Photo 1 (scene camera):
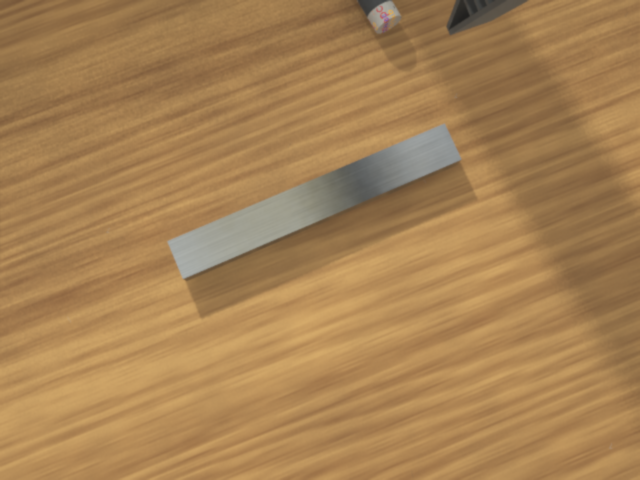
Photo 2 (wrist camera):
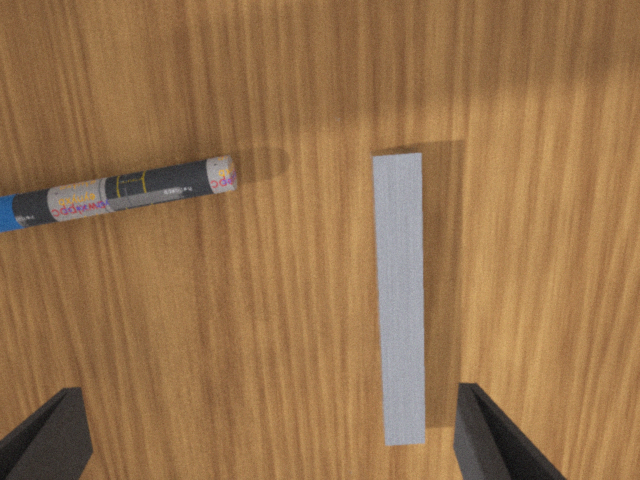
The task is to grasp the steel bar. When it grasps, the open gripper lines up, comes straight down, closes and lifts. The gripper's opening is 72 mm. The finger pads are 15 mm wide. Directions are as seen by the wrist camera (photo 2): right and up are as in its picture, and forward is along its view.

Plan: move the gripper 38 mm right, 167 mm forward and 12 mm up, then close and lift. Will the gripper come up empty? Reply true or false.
false

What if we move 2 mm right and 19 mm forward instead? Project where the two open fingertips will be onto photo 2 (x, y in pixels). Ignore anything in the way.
(130, 393) and (444, 390)

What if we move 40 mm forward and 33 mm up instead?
(149, 248) and (419, 245)
